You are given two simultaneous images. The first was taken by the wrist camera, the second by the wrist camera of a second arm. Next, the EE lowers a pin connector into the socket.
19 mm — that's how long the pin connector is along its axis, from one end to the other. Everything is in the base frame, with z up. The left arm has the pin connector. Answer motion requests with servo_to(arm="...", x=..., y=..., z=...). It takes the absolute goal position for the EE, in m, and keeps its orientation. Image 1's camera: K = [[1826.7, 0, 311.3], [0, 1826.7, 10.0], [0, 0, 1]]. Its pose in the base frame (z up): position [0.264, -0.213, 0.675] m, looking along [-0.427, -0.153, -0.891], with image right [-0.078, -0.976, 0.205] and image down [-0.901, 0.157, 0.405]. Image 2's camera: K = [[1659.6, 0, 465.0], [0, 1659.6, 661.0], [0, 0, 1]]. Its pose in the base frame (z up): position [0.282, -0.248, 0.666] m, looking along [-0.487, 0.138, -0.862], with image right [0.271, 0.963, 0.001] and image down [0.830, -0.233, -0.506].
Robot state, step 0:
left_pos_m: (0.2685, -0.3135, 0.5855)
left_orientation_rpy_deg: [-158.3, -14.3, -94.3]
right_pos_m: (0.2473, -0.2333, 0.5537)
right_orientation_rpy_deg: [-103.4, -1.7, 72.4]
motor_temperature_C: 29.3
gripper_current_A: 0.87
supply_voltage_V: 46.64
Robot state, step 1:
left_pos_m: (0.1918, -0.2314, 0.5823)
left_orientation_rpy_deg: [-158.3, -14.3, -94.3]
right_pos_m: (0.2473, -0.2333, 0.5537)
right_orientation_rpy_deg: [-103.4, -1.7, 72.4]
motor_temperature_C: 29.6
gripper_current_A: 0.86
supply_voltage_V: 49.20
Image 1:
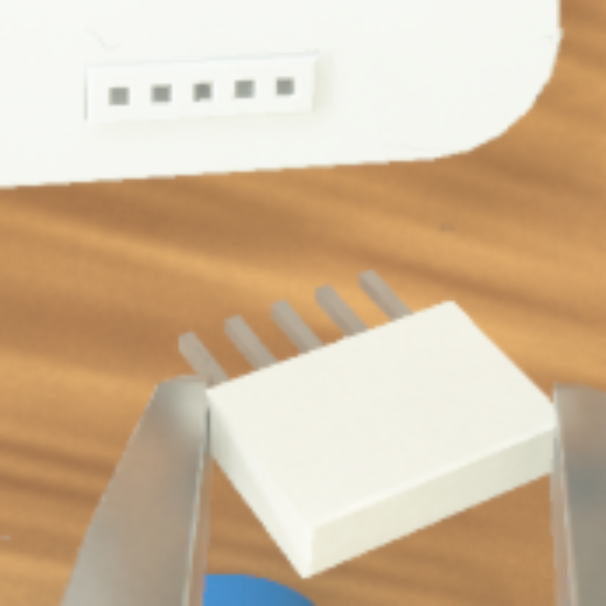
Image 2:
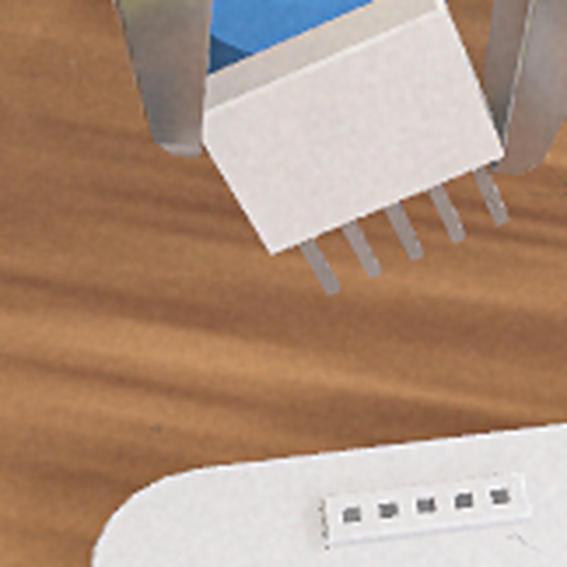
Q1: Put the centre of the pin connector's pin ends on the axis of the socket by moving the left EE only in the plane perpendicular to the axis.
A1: servo_to(arm="left", x=0.1920, y=-0.2314, z=0.5823)

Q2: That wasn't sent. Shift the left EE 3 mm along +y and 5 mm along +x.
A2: servo_to(arm="left", x=0.1968, y=-0.2284, z=0.5823)
